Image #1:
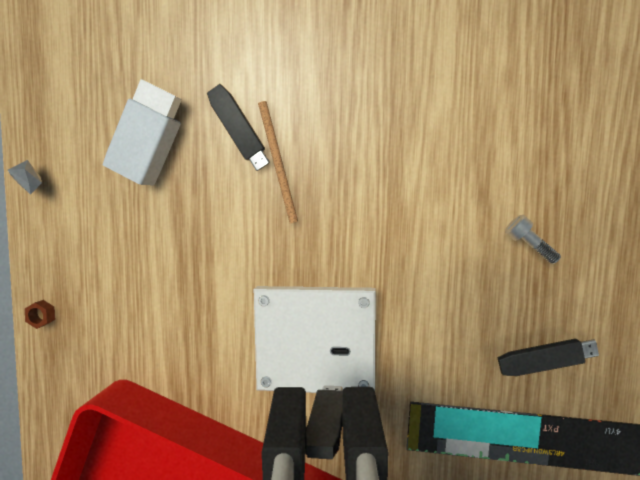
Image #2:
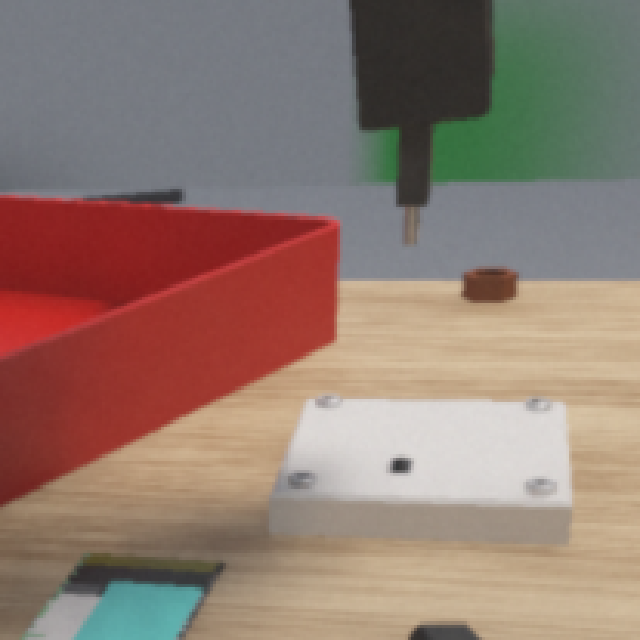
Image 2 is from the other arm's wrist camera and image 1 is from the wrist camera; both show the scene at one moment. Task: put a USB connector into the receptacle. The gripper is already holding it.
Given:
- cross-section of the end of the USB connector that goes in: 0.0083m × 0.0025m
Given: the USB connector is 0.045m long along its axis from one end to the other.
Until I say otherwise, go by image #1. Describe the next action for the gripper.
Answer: It's lined up and straight, so push it straight in.
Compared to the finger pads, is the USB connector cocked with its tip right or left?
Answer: right
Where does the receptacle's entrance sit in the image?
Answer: [340, 351]
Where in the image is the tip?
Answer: [332, 388]
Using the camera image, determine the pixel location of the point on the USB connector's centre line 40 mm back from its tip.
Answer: [321, 444]
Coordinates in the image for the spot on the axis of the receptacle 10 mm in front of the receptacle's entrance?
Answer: [338, 358]
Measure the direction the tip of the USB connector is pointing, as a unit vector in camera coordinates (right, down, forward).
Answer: [0.12, -0.12, 0.99]
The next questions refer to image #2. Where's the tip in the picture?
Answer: [411, 241]
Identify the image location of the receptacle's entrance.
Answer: [400, 465]
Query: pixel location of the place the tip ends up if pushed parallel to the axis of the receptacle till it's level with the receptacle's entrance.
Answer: [400, 465]
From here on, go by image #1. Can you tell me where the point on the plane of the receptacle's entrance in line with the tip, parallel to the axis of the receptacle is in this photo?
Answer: [340, 351]
